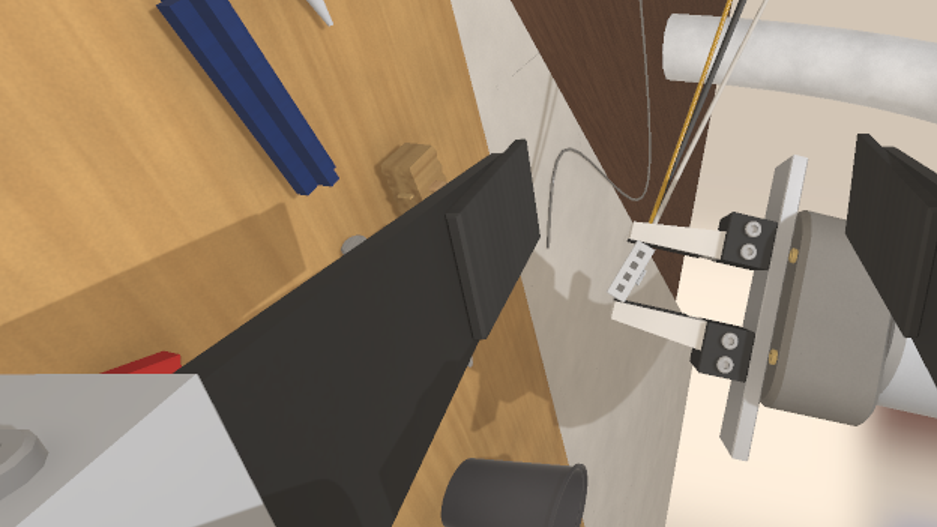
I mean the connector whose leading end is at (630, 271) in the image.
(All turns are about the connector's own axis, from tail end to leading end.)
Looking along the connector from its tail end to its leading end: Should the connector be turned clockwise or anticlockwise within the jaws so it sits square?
clockwise

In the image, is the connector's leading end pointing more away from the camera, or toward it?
toward
